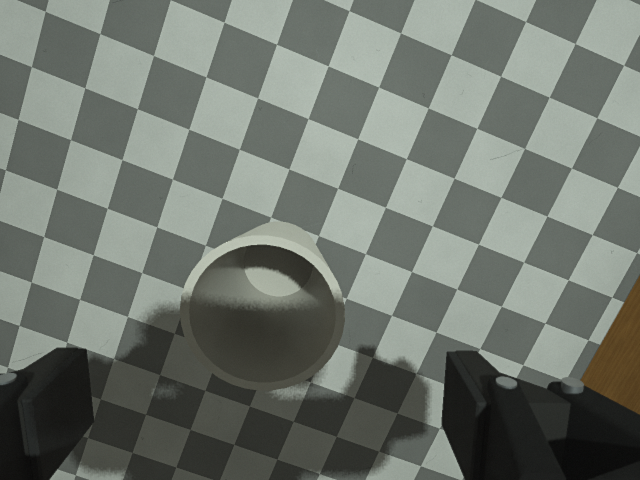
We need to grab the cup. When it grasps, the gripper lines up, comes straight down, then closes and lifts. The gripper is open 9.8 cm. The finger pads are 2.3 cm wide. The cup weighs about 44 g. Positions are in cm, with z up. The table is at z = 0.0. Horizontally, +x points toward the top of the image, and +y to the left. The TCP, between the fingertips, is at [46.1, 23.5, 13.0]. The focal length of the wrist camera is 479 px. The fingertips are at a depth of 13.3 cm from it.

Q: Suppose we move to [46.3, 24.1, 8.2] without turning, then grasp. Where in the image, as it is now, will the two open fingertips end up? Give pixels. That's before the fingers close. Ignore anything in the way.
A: [130, 314] and [393, 316]

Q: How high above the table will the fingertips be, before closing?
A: 8.2 cm

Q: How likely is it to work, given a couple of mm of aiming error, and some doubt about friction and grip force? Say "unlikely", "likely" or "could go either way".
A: unlikely
